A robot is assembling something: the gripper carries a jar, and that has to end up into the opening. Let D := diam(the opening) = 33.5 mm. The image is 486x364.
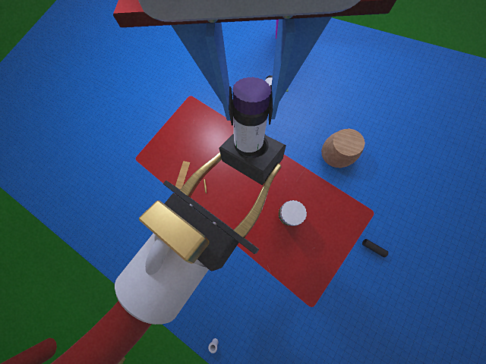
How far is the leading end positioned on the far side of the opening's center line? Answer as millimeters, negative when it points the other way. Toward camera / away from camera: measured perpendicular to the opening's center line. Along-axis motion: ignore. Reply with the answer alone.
-1
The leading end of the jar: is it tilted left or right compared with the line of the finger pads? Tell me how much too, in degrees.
left, 3°
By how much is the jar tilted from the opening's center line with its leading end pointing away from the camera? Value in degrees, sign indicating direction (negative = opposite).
3
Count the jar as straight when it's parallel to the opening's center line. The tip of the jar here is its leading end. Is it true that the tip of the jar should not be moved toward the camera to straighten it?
No
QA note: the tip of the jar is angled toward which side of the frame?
Left
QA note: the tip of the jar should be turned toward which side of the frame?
Right
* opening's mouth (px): (252, 145)
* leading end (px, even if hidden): (248, 145)
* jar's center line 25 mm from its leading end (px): (249, 129)
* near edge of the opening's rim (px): (252, 156)
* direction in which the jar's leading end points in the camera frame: [-0.01, 0.45, 0.89]
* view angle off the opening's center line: 41°
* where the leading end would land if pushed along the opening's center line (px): (248, 146)
